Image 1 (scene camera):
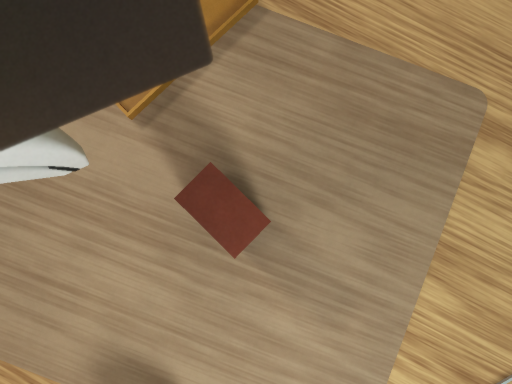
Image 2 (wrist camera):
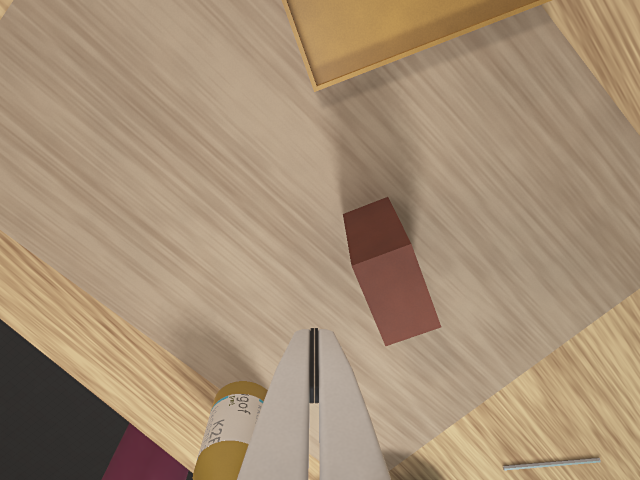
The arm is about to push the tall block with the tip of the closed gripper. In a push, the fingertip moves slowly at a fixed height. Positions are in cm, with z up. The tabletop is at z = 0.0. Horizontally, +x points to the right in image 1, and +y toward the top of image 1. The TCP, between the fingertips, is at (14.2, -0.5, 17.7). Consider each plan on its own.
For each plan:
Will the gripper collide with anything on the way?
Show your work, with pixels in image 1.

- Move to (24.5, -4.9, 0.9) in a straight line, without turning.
Path of the gripper's tip: (74, 164) to (288, 243)
Height above the table: 17.7 cm to 0.9 cm
After 11.4 cm, a finger hits the tall block at (225, 224).
Answer: Yes.

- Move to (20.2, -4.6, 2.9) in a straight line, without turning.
Path of the gripper's tip: (74, 164) to (232, 241)
Height above the table: 17.7 cm to 2.9 cm
After 10.6 cm, a finger hits the tall block at (199, 224).
Answer: Yes.
